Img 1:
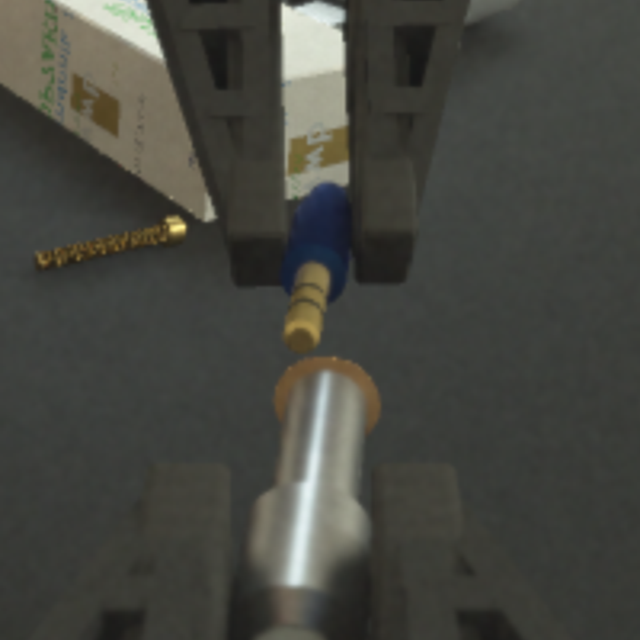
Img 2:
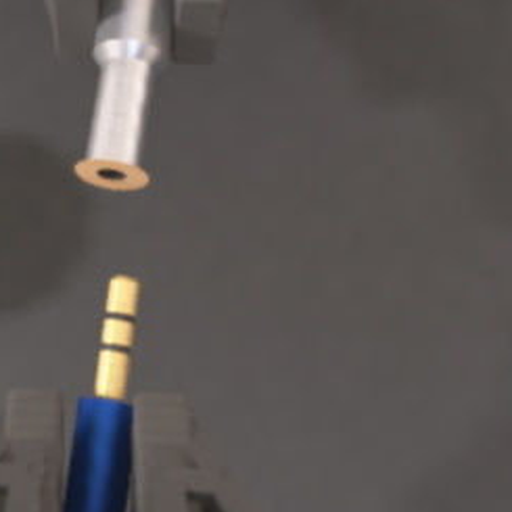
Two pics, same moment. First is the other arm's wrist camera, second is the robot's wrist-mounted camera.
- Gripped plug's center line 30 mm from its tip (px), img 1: (325, 215)
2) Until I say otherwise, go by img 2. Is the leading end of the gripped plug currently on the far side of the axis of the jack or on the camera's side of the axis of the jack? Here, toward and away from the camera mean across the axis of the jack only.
Far side
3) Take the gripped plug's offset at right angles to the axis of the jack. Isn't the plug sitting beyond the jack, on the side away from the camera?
Yes
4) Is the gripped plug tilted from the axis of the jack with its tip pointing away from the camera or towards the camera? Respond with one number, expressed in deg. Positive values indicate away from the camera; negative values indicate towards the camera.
-6
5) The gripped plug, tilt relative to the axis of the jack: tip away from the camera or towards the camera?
Towards
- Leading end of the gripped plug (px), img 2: (125, 278)
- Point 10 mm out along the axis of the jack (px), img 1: (335, 337)
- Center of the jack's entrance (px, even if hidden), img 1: (327, 403)
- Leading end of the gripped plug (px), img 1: (300, 339)
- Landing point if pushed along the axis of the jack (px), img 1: (286, 419)
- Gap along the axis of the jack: 12.2 mm
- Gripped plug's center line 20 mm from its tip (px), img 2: (101, 459)
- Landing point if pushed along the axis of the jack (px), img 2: (139, 184)
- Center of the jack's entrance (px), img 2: (111, 174)
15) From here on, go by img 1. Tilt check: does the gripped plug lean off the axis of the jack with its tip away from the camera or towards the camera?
Towards
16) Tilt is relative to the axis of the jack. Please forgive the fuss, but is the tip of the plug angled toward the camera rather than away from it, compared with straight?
Yes
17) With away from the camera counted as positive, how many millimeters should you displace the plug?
-2.3 mm
